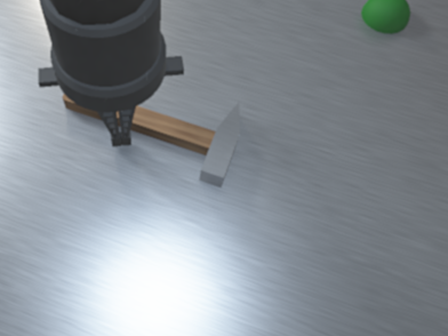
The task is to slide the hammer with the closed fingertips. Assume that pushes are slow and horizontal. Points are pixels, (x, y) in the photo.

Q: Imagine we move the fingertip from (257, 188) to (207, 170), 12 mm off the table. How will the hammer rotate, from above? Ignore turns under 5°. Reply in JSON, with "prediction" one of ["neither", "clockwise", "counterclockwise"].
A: {"prediction": "clockwise"}
